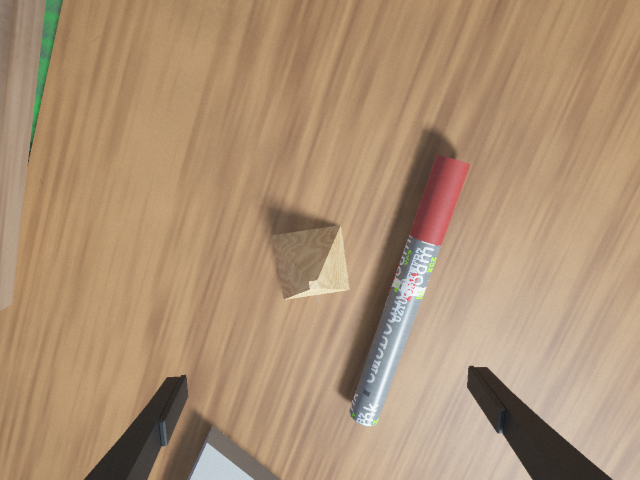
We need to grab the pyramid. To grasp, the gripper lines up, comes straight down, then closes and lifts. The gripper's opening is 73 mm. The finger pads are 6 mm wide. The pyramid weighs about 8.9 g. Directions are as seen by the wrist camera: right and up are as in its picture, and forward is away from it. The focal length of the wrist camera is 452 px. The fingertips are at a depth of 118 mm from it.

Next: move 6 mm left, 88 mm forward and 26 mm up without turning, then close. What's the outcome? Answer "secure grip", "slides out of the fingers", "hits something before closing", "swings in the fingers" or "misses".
secure grip

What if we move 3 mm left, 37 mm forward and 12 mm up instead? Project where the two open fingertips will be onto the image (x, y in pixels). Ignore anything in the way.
(211, 313) and (423, 308)

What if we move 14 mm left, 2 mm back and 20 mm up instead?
(129, 308) and (415, 301)

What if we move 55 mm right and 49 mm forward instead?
(376, 342) and (571, 336)

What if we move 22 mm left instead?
(102, 385) and (384, 376)
